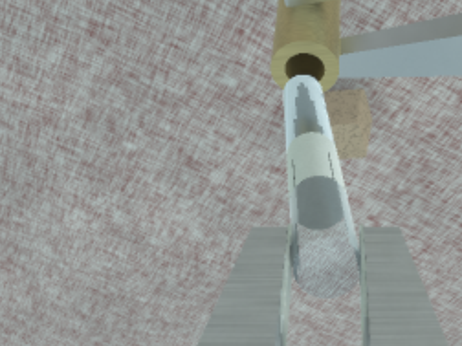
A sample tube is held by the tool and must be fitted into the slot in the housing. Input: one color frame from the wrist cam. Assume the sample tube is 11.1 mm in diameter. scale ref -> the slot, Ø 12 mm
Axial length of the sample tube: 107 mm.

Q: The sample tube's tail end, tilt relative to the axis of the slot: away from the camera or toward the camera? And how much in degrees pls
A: toward, 23.6°

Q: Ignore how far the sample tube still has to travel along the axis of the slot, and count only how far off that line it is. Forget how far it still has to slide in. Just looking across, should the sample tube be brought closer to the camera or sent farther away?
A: farther away

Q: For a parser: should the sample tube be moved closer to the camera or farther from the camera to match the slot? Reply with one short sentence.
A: It should be moved farther from the camera.
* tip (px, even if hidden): [302, 93]
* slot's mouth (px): [304, 69]
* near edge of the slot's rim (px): [306, 53]
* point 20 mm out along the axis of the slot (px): [301, 112]
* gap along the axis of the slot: 14 mm
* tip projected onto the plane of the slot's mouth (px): [304, 62]
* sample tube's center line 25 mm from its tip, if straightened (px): [298, 153]
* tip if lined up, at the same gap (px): [302, 100]
